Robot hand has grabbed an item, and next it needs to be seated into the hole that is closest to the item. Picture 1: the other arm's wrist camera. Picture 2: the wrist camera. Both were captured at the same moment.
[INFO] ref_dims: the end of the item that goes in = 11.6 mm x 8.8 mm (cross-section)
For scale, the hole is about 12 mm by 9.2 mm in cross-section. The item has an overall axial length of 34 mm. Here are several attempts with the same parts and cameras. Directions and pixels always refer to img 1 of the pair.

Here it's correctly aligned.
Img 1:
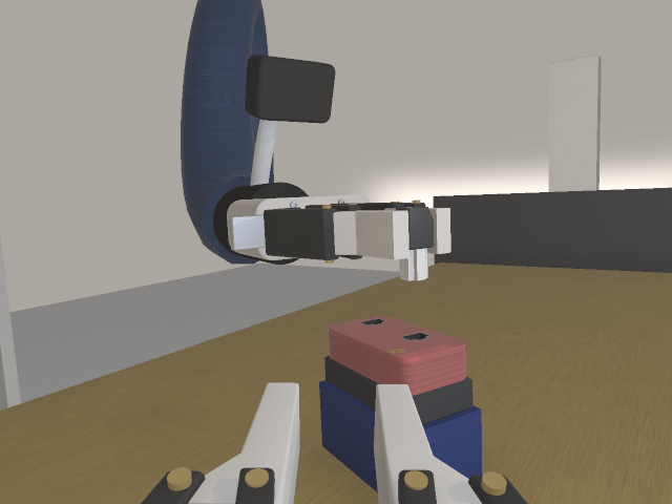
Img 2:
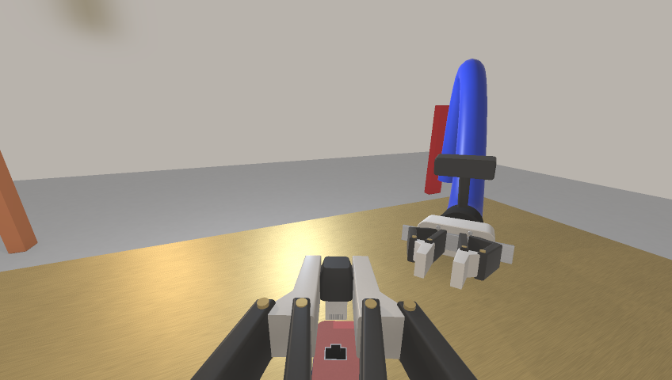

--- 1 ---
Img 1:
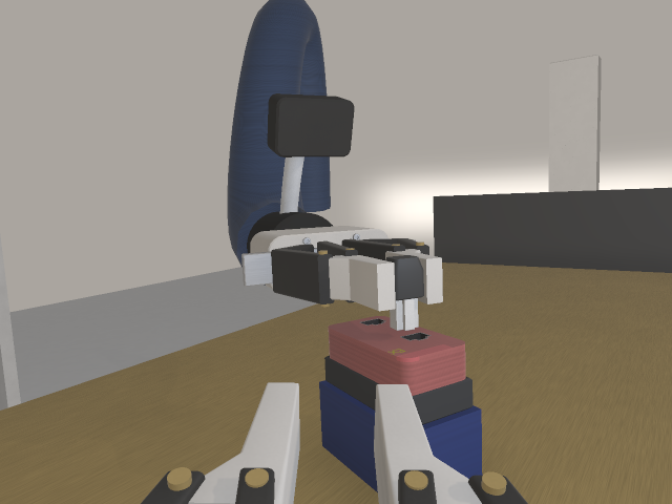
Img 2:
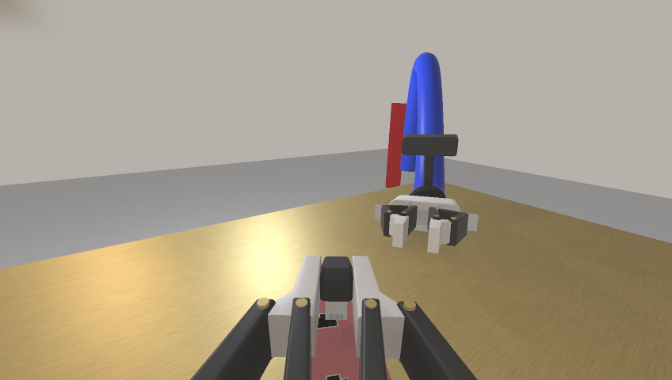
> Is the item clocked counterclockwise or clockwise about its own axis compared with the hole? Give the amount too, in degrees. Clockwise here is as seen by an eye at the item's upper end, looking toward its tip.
clockwise, 9°
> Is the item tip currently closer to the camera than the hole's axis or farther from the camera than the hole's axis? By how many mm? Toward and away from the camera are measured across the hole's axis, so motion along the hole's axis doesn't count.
closer, 2.5 mm
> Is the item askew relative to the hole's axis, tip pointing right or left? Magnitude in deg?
0°
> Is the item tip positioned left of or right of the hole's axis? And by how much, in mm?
left, 5.1 mm
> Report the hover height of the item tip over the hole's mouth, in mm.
5.1 mm

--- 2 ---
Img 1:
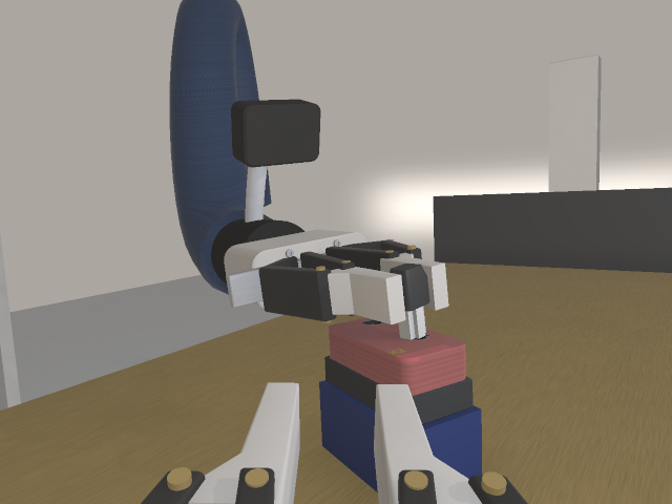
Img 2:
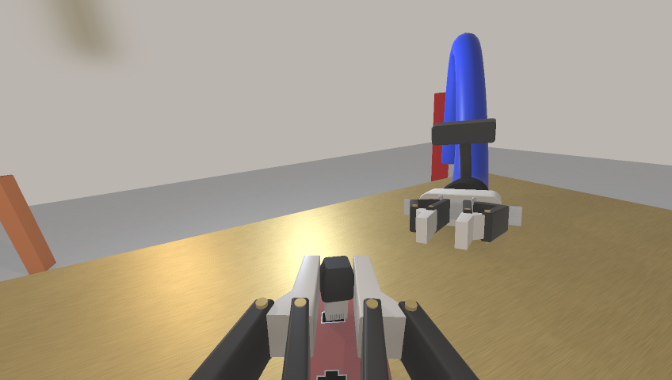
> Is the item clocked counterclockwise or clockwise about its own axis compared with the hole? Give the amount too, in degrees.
counterclockwise, 12°
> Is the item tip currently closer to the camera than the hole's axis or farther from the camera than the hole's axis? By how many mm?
closer, 1.1 mm
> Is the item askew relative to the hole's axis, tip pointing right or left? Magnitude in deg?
right, 4°
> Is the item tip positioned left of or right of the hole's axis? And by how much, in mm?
left, 1.0 mm
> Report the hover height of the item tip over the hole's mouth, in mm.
0.7 mm
